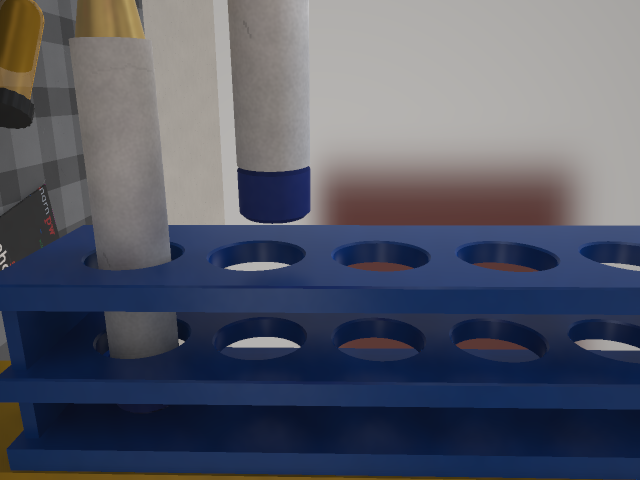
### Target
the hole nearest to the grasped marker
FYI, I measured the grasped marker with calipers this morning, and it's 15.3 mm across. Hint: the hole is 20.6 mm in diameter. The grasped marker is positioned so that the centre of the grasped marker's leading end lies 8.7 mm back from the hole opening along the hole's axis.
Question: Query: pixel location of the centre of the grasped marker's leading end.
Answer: [275, 214]
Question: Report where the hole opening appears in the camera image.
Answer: [256, 254]
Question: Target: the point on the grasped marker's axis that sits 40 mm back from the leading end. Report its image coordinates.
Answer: [268, 13]
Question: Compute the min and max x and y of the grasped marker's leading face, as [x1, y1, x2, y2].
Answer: [244, 205, 305, 223]
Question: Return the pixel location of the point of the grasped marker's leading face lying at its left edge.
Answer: [244, 215]
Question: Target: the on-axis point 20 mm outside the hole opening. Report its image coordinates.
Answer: [252, 162]
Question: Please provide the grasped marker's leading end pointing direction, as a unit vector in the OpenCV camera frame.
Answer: [0.00, 0.94, 0.34]
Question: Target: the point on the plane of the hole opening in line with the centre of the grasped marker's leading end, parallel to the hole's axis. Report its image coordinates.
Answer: [276, 252]
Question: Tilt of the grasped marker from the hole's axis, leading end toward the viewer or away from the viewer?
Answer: Away
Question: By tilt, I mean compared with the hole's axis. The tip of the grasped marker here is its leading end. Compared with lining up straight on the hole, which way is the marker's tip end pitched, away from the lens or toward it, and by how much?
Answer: Away from the lens, 3.5°
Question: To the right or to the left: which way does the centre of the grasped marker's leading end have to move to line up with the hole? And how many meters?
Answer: Left, 0.004 m
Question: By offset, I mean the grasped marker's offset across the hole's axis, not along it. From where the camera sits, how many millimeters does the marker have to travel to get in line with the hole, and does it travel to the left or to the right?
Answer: 4 mm, to the left
